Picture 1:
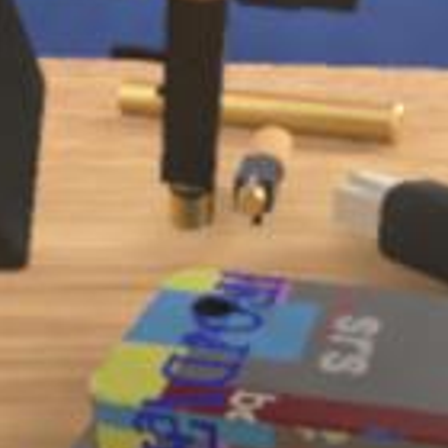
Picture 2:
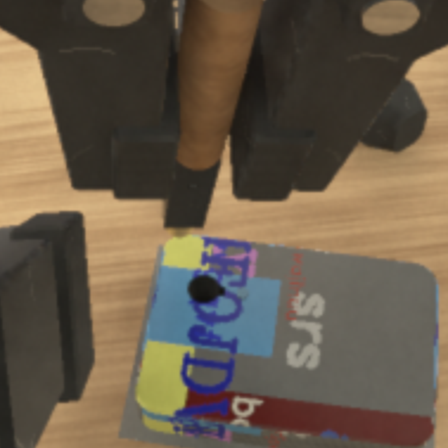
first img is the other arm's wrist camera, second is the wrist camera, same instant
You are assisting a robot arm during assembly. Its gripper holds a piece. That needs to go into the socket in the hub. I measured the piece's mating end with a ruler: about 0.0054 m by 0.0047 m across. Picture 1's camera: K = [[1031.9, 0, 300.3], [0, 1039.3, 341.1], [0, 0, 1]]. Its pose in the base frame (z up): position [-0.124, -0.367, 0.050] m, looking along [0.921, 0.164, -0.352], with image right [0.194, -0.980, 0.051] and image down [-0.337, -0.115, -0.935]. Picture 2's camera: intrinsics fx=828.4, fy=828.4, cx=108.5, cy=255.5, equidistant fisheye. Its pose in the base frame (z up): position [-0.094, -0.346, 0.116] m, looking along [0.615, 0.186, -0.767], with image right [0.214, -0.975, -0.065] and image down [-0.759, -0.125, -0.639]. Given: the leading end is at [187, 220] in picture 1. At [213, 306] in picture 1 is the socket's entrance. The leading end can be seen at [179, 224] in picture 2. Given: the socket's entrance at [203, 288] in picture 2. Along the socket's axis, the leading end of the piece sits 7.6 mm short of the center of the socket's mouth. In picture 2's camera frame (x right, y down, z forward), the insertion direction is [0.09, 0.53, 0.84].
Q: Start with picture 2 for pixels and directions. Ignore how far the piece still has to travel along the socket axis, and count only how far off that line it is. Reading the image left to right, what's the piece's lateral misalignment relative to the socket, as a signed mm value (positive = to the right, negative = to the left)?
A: -3.8 mm
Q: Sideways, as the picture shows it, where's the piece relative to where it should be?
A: Too far left
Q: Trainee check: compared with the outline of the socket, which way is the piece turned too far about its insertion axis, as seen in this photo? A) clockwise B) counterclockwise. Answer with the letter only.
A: B
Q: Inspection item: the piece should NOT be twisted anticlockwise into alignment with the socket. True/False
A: True
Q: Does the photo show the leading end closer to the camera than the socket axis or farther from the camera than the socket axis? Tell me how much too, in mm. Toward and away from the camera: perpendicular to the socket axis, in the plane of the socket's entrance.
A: 7.3 mm farther
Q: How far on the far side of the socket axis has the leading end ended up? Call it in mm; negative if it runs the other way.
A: +7.3
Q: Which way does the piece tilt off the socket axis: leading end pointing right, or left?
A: Left
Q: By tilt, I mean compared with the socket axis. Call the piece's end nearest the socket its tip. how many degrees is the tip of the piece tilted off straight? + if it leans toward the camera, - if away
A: -12°
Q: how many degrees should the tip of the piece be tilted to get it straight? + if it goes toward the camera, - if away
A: +12°
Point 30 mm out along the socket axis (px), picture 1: [208, 38]
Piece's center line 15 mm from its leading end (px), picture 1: [193, 103]
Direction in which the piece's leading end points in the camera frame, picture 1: [-0.12, 0.76, 0.64]
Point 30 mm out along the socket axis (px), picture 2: [204, 171]
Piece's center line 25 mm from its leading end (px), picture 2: [194, 149]
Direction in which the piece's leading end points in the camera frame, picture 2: [0.00, 0.35, 0.94]
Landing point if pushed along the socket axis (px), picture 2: [180, 250]
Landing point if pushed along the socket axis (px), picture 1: [188, 279]
